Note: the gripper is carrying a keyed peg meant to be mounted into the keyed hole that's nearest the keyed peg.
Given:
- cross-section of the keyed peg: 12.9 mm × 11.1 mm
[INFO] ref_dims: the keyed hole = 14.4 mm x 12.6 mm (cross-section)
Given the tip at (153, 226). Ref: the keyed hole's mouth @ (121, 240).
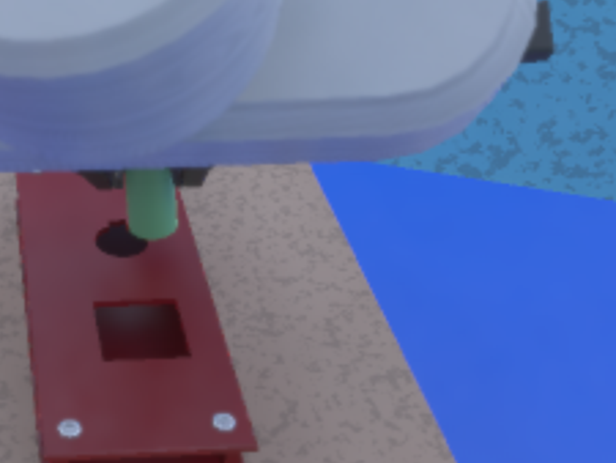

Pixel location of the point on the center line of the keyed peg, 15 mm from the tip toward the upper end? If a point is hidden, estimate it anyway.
(148, 172)
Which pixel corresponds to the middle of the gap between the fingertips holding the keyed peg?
(148, 153)
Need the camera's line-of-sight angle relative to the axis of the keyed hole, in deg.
52.2°
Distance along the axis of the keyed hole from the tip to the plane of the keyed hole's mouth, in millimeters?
6.3 mm
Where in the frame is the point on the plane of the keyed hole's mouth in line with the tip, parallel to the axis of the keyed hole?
(152, 247)
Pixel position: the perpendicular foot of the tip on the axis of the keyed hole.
(122, 218)
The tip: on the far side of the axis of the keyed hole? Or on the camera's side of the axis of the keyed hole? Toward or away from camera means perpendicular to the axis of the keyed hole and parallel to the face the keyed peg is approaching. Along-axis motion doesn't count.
Camera's side
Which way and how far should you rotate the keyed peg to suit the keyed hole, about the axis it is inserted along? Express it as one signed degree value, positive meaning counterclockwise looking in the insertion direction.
+10.7°
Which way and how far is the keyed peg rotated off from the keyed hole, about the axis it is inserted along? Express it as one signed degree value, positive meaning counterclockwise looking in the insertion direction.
-10.7°
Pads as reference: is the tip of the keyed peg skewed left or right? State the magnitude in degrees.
0.0°
